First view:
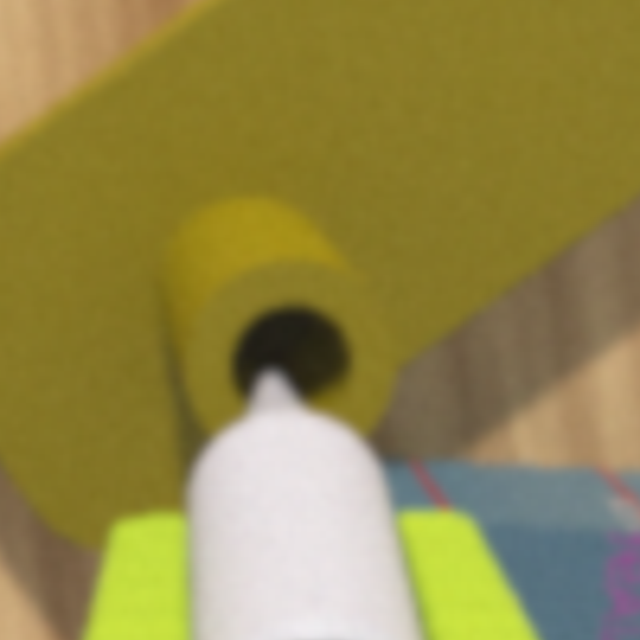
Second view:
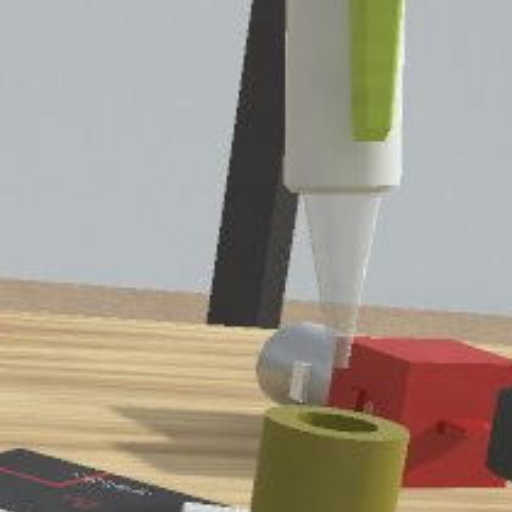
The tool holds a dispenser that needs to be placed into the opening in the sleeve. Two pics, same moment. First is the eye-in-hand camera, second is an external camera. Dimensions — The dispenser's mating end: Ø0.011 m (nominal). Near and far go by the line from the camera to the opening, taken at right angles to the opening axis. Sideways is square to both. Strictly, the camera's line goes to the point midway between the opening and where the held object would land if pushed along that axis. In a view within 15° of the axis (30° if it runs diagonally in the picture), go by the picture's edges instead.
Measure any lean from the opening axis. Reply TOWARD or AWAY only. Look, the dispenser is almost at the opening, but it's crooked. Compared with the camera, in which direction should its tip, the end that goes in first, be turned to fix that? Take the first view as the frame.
AWAY
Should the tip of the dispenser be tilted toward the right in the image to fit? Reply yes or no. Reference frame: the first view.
no
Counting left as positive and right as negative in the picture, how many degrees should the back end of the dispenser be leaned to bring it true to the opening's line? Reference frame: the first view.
-7°
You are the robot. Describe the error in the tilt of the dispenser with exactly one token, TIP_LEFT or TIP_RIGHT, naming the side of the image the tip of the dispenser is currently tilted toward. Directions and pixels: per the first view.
TIP_RIGHT
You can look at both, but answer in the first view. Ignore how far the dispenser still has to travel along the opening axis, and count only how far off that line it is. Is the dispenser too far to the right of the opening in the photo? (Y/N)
N
